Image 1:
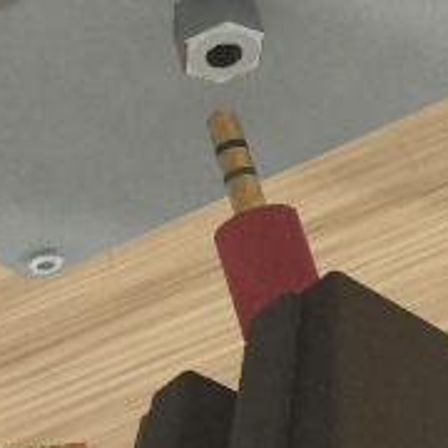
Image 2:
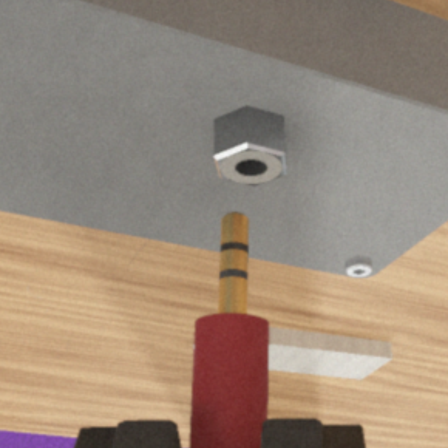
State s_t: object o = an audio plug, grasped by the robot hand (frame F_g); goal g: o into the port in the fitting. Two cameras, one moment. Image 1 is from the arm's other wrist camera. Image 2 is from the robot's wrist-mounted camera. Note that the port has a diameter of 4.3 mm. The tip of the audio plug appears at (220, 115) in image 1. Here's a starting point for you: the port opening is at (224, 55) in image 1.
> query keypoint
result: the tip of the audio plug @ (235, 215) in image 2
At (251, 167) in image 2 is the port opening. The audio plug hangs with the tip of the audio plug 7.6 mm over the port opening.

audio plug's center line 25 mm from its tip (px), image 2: (229, 415)
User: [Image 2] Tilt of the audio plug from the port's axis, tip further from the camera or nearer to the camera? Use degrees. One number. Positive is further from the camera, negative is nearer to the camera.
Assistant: -6
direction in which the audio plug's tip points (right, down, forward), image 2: [-0.01, -0.93, 0.38]
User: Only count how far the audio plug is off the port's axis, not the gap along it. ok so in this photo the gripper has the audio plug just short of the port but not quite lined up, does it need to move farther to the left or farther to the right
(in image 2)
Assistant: farther to the right
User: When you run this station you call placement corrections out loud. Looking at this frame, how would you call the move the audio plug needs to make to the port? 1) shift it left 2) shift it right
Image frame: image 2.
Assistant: 2
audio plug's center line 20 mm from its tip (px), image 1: (272, 278)
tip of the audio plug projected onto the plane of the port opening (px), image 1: (206, 63)
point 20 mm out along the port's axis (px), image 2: (252, 309)
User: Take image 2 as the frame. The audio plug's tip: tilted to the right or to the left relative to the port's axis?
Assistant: right
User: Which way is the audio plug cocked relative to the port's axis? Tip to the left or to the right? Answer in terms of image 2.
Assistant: right
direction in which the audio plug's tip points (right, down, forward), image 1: [-0.35, -0.81, 0.47]
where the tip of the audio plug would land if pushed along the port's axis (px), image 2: (235, 164)
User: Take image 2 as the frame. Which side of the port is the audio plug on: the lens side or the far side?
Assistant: the lens side
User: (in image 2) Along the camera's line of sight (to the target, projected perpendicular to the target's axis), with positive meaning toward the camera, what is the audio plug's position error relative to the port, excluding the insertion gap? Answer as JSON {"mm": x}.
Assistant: {"mm": 1}
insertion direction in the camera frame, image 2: [-0.05, -0.88, 0.46]
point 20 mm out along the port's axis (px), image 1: (264, 200)
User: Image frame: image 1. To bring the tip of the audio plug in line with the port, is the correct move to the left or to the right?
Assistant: right
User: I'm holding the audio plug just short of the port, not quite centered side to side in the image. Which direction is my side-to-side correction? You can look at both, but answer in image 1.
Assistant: Rightward.
